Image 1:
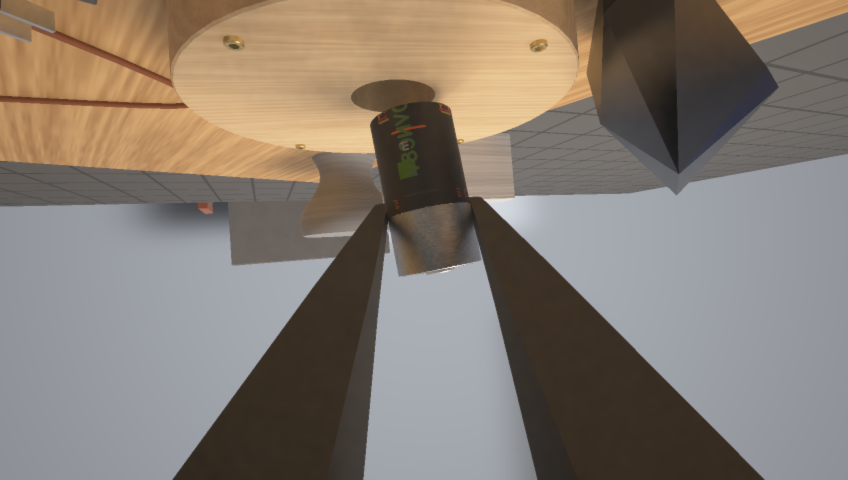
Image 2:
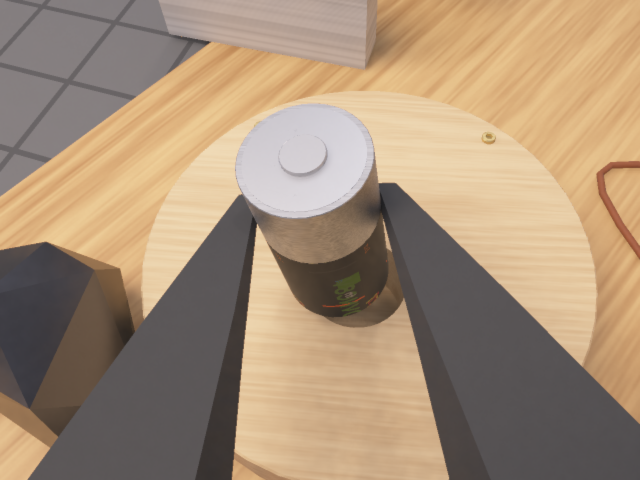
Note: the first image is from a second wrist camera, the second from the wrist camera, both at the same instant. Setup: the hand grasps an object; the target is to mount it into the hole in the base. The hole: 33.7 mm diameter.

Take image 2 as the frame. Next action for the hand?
Tilt the object's tail end 7° right and 3° away from the camera, pivoting on its tip. Shift the object 0.62 cm right and 0.05 cm away from the camera. Then slide it straight in.
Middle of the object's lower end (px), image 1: (410, 119)
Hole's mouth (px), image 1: (393, 97)
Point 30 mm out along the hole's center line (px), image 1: (398, 171)
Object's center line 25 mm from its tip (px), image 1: (422, 179)
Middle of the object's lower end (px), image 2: (337, 269)
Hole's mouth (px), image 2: (356, 281)
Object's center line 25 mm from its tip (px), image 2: (326, 232)
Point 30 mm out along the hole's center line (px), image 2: (357, 234)
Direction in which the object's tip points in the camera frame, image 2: [0.16, 0.47, 0.87]
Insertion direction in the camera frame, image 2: [0.04, 0.52, 0.86]
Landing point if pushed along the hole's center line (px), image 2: (337, 282)
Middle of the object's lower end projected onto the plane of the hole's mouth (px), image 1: (408, 96)
